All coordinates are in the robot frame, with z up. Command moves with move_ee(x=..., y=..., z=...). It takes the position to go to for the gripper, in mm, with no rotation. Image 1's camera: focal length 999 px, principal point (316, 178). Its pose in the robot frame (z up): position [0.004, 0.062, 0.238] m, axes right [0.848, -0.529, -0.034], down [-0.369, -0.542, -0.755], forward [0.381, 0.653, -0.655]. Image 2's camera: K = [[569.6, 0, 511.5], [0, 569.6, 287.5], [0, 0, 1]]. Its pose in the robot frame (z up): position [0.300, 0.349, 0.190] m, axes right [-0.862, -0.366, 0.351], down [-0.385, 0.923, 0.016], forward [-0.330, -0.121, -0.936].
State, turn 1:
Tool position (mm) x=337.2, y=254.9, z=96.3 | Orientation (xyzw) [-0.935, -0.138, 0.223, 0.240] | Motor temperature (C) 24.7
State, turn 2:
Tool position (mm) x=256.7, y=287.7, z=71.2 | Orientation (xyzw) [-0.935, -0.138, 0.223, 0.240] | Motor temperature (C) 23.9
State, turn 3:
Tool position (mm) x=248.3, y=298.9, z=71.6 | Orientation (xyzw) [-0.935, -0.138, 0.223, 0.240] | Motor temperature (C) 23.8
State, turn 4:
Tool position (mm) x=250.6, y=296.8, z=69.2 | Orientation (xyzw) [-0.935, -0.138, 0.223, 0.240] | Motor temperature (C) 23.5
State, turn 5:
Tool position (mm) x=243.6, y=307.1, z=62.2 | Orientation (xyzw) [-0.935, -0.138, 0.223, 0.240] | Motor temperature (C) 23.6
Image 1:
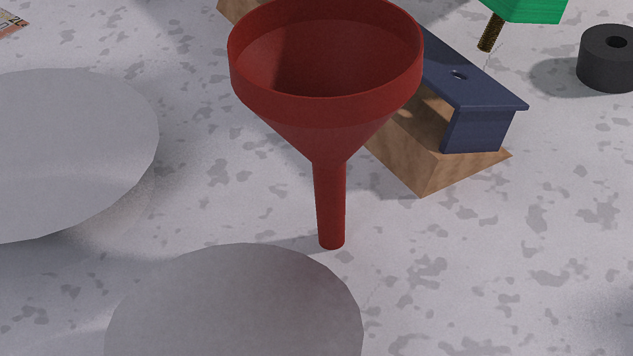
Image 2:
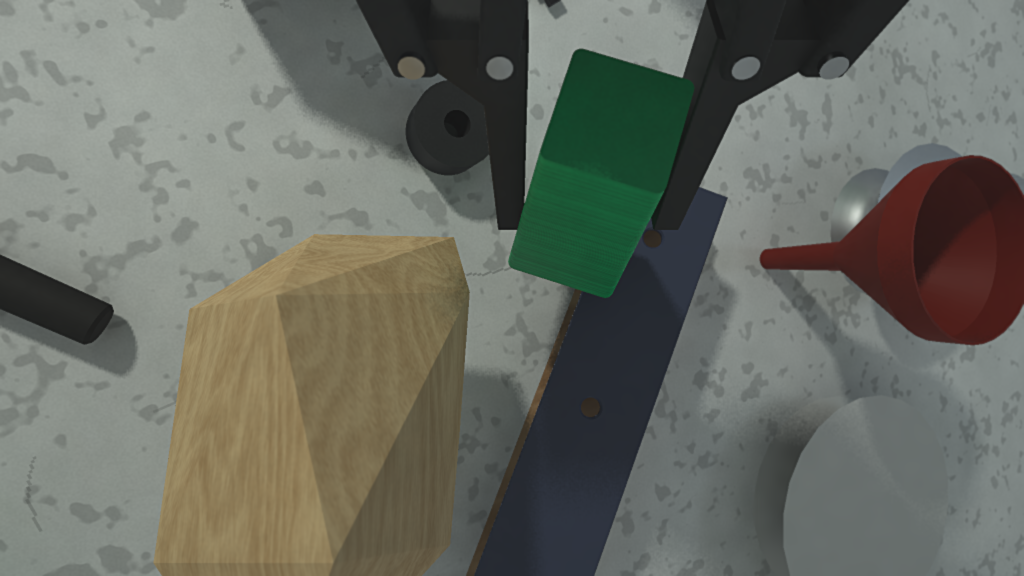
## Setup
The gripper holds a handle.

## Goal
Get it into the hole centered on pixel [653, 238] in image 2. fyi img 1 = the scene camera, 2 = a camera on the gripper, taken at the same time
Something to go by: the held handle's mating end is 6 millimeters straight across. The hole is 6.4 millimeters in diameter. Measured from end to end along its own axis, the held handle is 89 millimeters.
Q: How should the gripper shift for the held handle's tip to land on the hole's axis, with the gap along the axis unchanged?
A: move_ee(x=219.8, y=291.3, z=72.0)
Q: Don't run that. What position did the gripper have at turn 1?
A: x=337.2, y=254.9, z=96.3
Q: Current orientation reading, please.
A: [-0.935, -0.138, 0.223, 0.240]
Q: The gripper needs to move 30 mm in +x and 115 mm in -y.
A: move_ee(x=273.6, y=192.1, z=62.2)
